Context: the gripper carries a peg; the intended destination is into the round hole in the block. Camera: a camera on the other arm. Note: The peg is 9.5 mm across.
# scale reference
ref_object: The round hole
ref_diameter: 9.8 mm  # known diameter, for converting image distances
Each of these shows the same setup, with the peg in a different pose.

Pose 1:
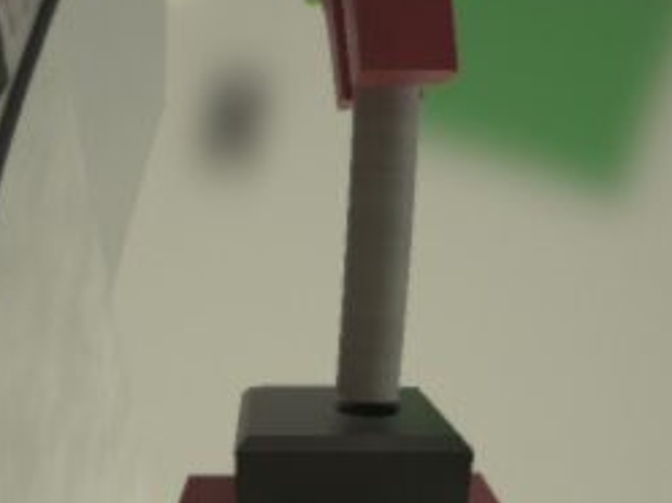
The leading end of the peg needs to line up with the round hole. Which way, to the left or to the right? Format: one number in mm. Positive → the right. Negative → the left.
+0.2
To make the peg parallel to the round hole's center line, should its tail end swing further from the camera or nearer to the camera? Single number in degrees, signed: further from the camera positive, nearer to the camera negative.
-2.1
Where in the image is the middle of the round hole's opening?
(367, 407)

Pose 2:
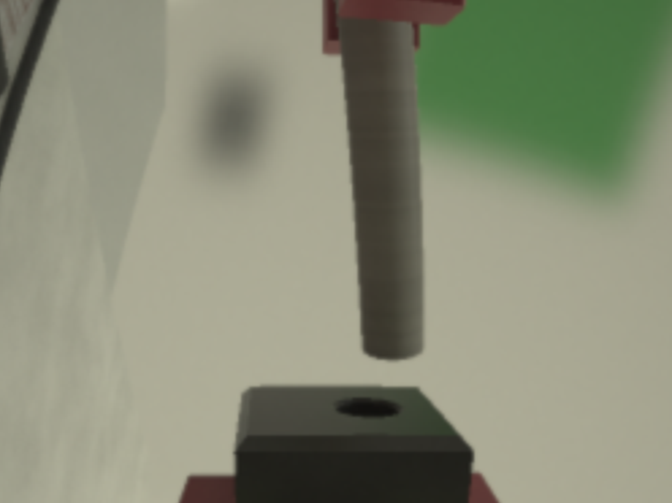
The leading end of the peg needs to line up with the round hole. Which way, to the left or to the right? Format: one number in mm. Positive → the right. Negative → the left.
-3.5
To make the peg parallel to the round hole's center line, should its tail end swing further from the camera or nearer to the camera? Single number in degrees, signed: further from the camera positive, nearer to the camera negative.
+14.0
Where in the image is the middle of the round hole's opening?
(367, 407)

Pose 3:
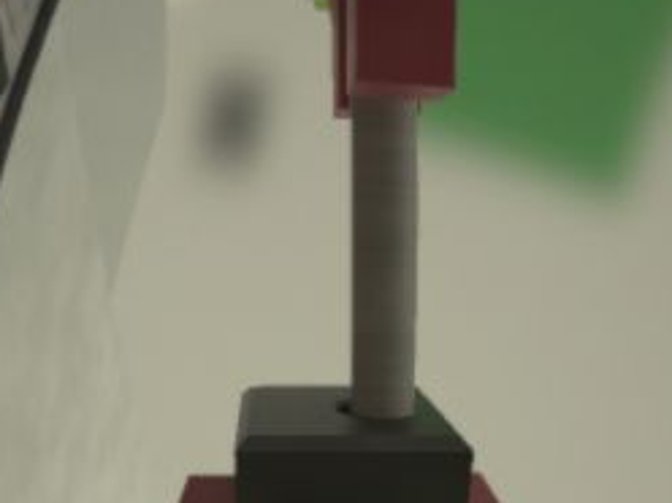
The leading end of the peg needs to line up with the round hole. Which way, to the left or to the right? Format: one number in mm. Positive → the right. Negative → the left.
-2.2
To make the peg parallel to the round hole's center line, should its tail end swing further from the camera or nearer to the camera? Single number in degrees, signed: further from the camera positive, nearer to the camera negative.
-2.2
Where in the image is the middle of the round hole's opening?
(367, 407)

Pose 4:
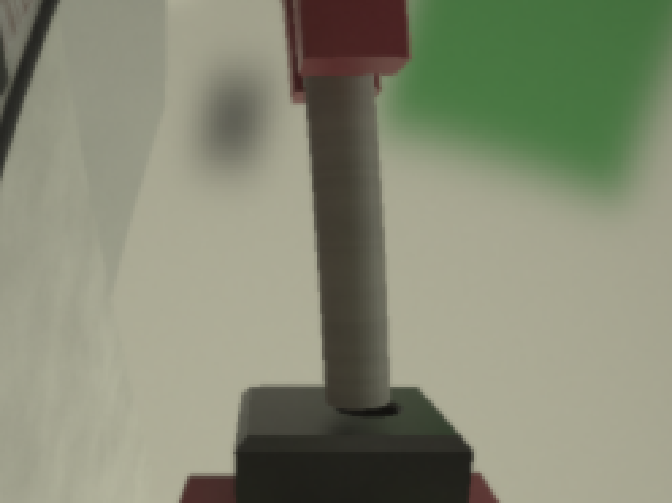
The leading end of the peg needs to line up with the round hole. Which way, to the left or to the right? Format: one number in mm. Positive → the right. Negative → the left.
+1.5
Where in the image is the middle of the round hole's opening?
(367, 407)

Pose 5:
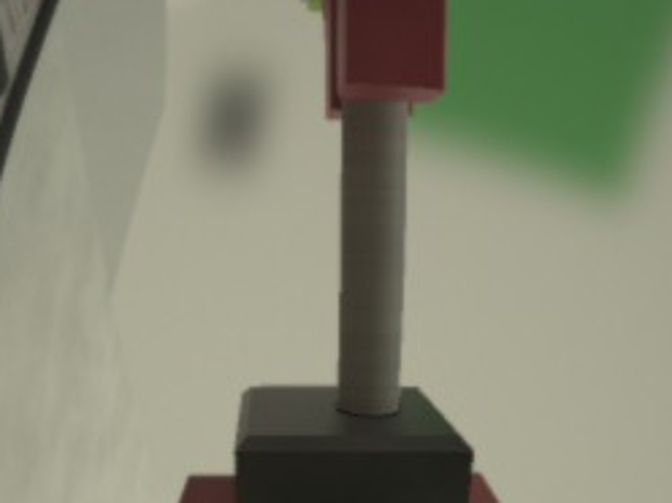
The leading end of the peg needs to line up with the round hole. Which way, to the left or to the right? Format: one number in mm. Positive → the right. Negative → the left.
0.0
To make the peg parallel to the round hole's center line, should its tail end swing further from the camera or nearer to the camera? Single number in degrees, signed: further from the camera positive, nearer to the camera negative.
0.0
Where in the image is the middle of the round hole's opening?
(367, 407)

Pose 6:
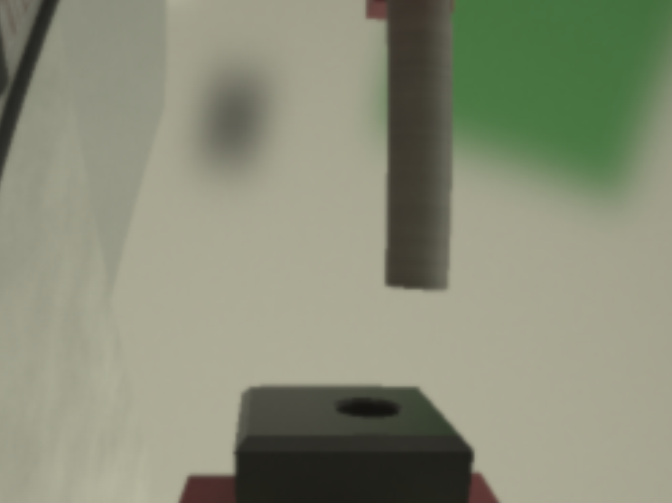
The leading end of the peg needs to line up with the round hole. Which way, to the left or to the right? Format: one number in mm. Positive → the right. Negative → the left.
-6.6
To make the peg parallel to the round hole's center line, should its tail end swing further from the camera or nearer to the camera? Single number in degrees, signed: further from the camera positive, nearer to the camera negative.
0.0
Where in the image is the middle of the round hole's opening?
(367, 407)
